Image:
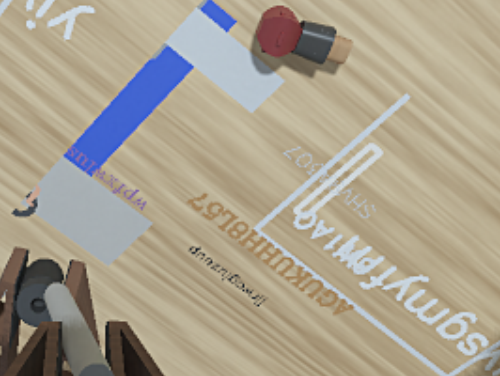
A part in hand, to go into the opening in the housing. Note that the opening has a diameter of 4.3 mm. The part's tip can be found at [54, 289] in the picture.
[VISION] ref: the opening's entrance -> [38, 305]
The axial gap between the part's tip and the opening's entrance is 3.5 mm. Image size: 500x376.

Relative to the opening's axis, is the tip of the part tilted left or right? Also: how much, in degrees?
Left, 8°

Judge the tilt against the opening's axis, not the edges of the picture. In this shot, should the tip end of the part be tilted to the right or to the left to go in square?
It should be tilted to the right.

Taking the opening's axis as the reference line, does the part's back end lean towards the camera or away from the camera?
Towards

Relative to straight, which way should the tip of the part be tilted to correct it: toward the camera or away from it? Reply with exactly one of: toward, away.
toward
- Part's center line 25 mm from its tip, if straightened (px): [50, 317]

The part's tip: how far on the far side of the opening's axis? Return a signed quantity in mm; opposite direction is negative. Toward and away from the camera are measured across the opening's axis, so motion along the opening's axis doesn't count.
-6.3

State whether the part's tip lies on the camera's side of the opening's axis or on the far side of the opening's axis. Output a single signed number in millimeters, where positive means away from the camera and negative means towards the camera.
-6.3
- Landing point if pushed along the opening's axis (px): [54, 286]
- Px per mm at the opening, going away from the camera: 3.5
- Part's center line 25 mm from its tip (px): [65, 315]
